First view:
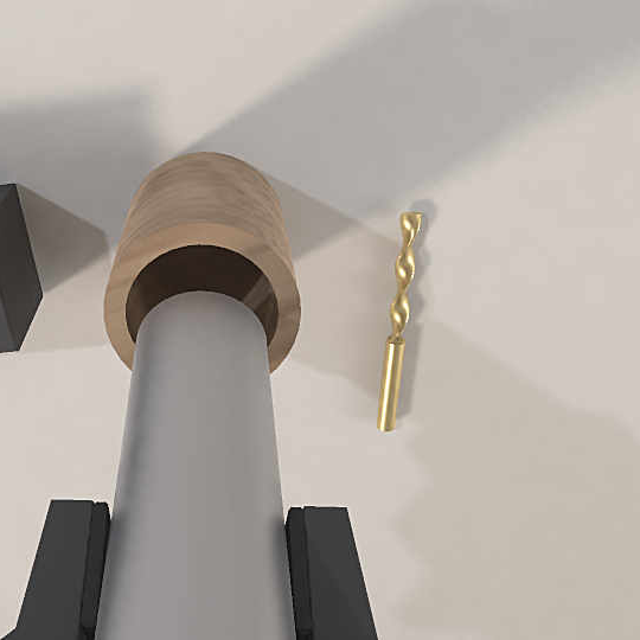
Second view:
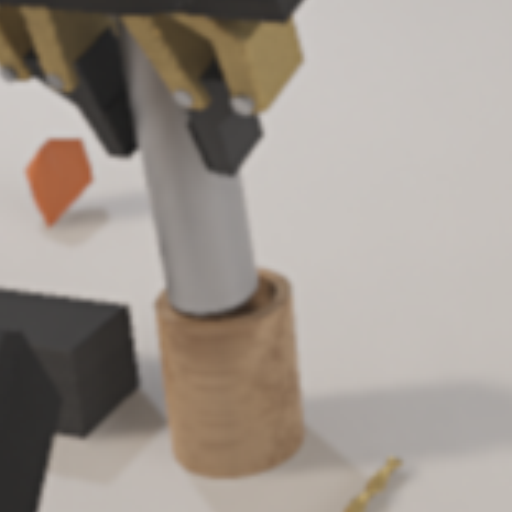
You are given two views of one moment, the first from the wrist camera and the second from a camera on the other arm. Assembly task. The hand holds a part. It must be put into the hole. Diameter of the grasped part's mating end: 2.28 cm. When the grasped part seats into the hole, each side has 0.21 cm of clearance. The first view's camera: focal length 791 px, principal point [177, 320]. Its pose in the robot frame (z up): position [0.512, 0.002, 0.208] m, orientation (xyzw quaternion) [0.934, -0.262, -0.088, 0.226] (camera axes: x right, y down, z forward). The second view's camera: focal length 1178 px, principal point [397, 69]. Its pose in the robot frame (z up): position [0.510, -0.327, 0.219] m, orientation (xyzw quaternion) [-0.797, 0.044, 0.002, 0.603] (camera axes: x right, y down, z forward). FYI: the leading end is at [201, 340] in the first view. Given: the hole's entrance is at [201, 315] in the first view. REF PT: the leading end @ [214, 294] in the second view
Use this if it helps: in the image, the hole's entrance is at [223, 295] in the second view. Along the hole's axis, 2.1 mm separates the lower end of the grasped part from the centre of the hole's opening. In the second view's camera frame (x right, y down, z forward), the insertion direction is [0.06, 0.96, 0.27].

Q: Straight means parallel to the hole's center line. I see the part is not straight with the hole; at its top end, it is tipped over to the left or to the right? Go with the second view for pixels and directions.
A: It is tipped to the left.
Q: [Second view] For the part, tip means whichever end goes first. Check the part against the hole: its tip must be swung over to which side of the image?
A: Left
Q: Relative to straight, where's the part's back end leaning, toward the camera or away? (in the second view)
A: It's leaning toward the camera.
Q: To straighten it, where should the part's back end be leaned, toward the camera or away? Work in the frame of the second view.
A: It should be leaned away from the camera.
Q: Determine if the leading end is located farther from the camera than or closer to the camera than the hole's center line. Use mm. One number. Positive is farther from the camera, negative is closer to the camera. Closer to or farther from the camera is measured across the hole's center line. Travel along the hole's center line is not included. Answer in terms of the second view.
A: -3
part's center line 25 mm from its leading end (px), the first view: [199, 435]
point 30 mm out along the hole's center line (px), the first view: [197, 412]
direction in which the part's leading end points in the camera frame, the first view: [0.04, -0.55, 0.83]
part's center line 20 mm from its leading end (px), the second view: [202, 224]
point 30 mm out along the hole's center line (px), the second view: [212, 186]
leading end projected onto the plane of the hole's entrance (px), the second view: [215, 302]
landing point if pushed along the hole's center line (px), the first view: [201, 334]
